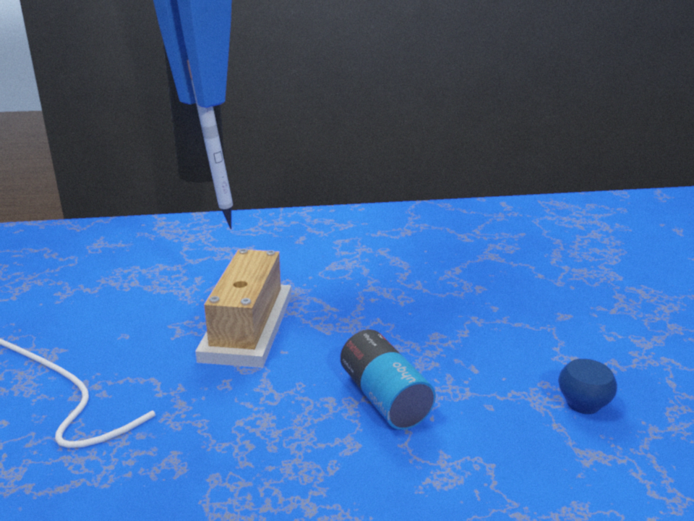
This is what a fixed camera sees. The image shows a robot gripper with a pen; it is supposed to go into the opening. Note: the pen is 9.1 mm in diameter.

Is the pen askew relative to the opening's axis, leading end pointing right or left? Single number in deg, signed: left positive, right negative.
-6
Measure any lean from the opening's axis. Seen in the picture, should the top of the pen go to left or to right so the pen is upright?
right
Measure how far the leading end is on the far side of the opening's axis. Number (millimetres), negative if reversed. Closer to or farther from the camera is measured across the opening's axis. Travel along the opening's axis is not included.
7.0
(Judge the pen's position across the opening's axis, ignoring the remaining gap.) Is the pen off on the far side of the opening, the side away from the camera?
Yes
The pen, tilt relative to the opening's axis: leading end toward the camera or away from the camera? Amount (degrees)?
6 degrees away
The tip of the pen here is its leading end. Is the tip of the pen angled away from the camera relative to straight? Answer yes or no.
yes
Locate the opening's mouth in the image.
[240, 284]
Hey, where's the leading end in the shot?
[230, 229]
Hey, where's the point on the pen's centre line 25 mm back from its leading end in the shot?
[223, 196]
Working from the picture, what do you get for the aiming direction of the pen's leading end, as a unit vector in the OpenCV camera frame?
[0.08, 0.83, 0.55]
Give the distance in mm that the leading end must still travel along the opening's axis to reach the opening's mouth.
38.6 mm
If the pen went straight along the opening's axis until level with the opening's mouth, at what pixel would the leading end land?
[234, 279]
